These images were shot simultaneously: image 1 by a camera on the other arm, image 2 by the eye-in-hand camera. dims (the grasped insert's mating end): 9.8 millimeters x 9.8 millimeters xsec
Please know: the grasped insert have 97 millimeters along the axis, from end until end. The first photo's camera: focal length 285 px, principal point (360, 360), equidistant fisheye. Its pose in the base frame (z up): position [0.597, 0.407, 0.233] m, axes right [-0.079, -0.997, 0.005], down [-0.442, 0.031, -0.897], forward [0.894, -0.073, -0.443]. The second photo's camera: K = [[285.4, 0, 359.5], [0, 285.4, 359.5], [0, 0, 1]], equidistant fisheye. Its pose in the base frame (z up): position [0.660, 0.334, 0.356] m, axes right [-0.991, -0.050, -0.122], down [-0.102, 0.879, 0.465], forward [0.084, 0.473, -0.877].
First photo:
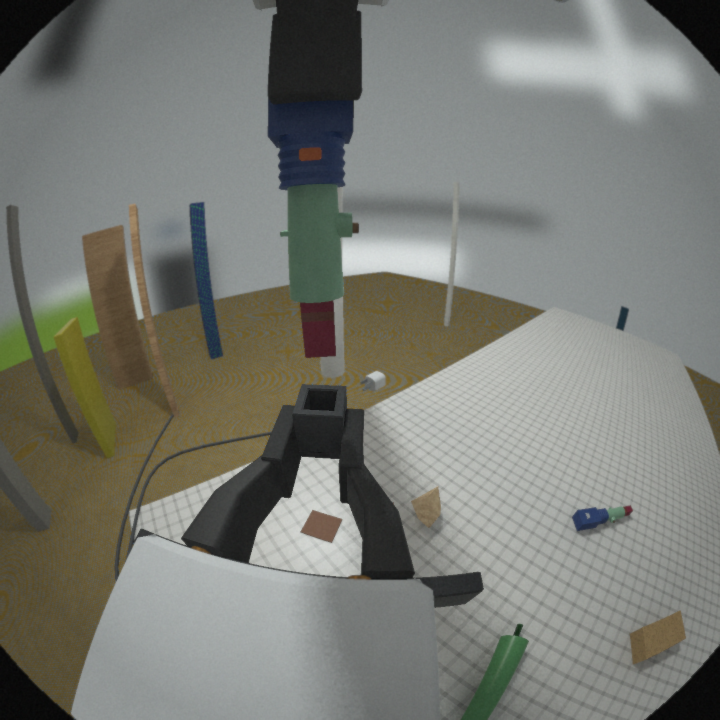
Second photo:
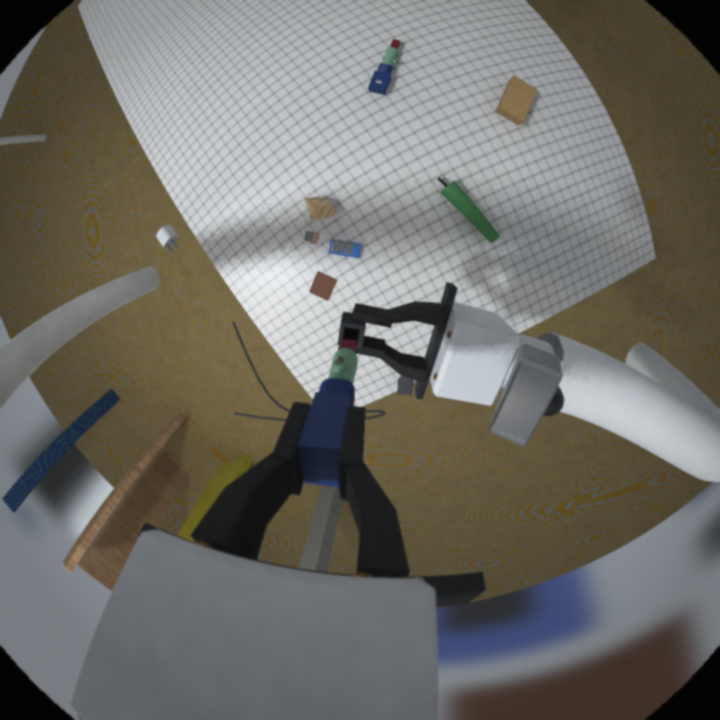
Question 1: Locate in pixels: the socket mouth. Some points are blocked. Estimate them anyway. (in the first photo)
(320, 399)
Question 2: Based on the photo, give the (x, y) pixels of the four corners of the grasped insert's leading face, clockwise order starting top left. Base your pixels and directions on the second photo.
(341, 339), (356, 340), (355, 353), (341, 352)
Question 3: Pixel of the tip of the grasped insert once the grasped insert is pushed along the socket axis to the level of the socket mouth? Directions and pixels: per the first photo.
(324, 397)
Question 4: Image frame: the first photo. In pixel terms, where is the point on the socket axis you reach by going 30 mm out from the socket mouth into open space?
(315, 324)
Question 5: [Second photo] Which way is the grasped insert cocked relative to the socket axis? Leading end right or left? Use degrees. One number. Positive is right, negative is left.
2.8
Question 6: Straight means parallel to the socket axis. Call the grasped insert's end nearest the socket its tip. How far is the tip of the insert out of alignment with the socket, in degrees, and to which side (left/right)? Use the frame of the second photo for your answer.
2.8 degrees, right
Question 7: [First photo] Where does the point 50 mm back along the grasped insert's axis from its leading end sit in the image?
(312, 192)
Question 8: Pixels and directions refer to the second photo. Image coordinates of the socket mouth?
(351, 335)
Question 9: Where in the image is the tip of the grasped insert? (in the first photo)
(320, 350)
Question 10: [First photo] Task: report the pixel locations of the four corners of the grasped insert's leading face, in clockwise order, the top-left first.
(307, 345), (334, 343), (335, 356), (306, 358)
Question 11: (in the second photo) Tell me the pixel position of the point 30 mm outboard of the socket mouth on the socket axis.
(349, 355)
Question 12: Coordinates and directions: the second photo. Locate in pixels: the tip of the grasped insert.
(348, 346)
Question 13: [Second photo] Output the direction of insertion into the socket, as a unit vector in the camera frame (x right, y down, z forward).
[0.02, -0.47, 0.88]
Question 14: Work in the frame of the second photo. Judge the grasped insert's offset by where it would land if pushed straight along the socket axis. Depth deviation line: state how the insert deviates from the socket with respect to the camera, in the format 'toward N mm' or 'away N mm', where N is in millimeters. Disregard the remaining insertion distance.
toward 1.2 mm
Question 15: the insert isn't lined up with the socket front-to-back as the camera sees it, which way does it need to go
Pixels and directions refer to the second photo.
back, away from the camera
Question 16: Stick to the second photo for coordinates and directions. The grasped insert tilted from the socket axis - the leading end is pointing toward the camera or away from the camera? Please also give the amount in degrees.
Toward, 1.3°
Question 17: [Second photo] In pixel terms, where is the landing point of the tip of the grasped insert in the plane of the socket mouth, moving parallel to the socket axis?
(350, 334)
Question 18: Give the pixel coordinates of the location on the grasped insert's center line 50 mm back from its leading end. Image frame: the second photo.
(338, 392)
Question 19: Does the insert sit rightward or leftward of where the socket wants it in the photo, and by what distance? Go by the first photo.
Rightward, 1.4 mm
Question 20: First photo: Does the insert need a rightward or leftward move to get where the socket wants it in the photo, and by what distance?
Leftward, 1.4 mm
